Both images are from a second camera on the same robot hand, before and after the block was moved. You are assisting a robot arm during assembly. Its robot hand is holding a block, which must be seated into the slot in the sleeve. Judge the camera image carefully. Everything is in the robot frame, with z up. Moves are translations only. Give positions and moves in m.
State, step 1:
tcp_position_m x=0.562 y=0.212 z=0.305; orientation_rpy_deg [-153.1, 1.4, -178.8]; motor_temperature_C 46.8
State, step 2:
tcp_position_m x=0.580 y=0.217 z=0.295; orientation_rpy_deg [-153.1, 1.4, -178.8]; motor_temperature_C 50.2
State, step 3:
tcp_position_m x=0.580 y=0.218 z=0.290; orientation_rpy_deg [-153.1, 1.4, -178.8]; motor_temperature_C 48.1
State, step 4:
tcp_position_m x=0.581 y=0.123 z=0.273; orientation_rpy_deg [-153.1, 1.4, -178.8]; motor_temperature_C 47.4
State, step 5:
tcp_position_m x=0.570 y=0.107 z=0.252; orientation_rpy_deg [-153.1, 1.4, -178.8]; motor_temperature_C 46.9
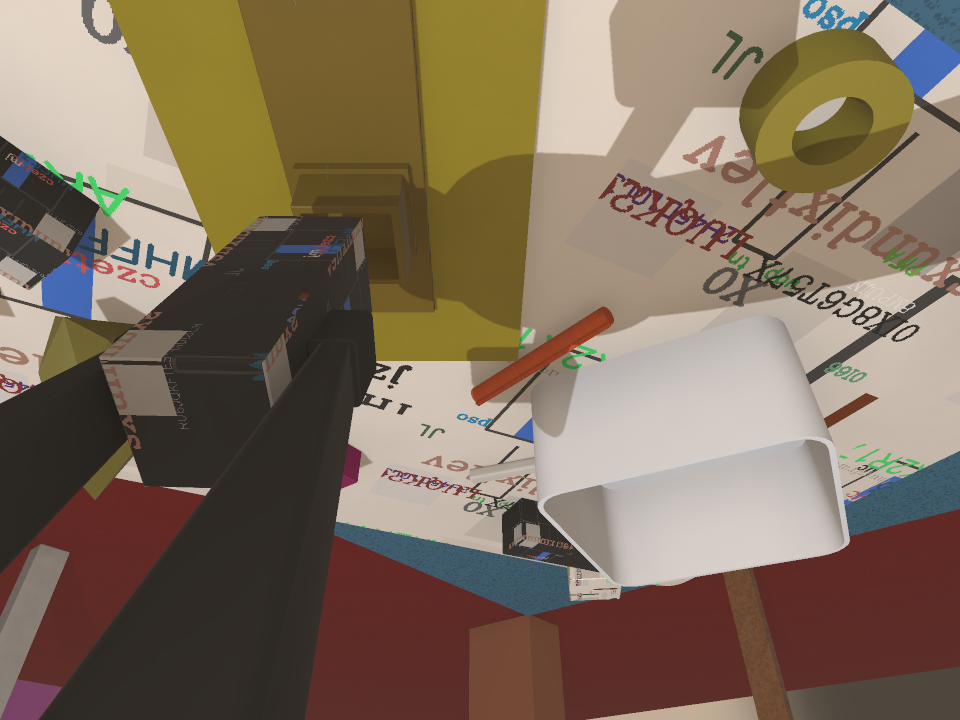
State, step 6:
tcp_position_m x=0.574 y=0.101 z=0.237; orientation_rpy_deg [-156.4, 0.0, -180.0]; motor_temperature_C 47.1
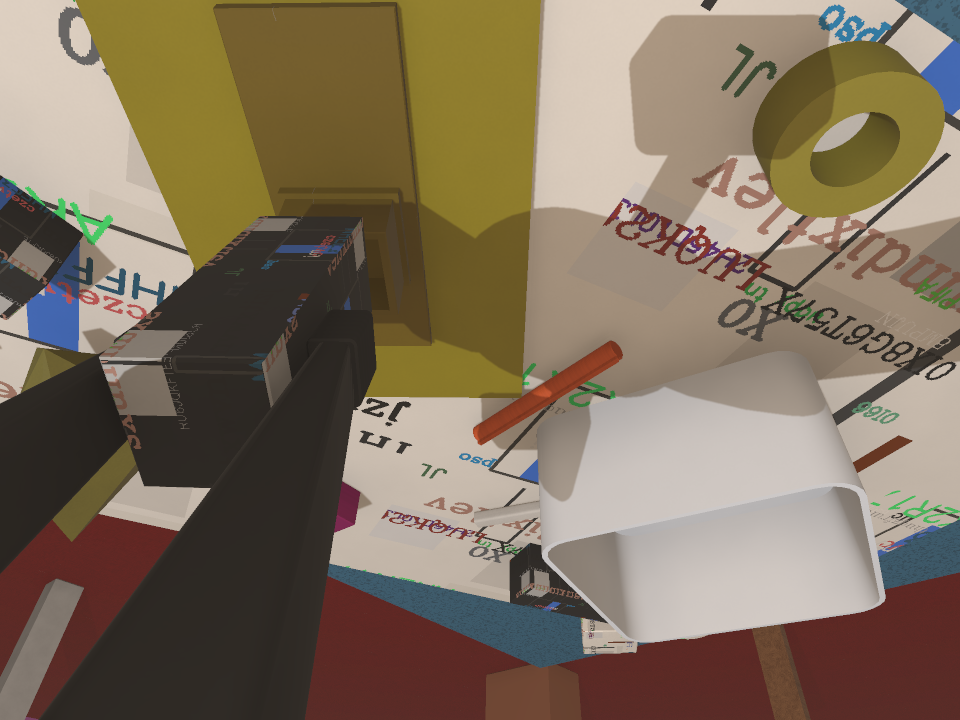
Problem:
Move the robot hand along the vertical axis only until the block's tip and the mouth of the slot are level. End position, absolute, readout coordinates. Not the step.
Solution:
x=0.574 y=0.101 z=0.222

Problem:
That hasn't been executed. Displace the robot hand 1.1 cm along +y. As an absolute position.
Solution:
x=0.574 y=0.112 z=0.237
